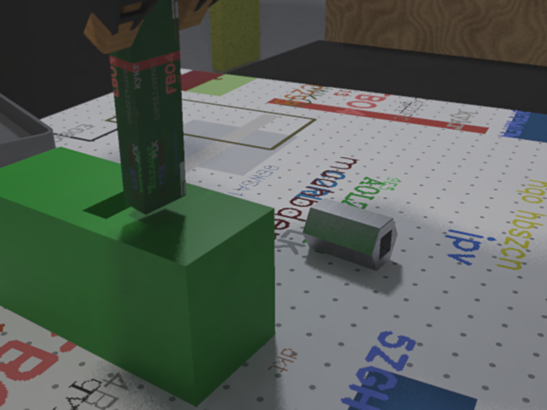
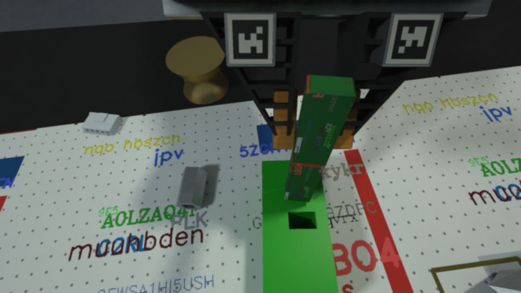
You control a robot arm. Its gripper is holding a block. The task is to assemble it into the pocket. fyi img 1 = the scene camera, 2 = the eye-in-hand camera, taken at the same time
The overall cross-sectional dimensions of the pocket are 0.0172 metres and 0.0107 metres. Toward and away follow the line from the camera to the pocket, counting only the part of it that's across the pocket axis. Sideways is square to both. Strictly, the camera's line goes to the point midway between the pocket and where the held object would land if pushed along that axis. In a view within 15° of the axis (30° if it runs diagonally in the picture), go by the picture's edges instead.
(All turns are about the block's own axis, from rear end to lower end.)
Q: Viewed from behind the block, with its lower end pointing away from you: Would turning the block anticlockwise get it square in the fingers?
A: yes
